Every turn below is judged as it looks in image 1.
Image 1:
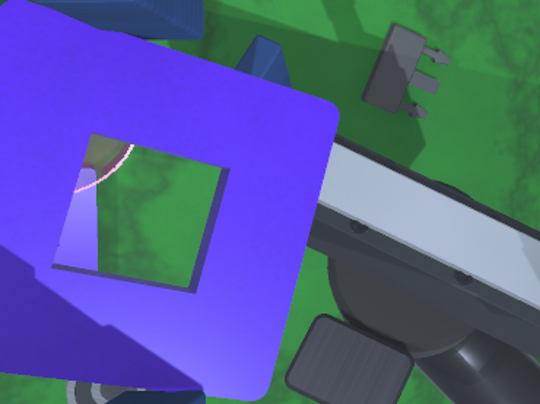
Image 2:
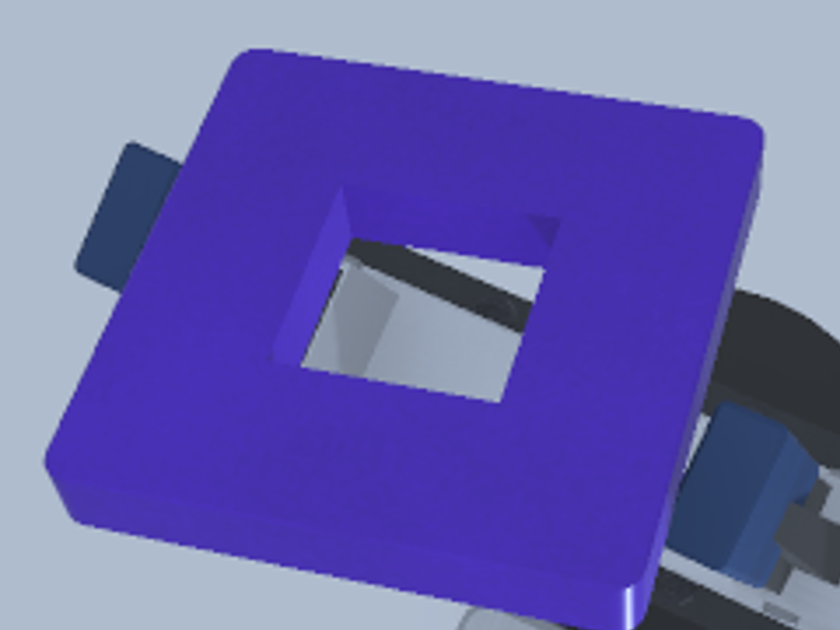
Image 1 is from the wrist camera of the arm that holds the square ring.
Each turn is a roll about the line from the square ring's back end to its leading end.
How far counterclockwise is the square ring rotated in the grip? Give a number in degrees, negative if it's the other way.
-15

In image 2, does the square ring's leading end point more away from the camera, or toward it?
Toward
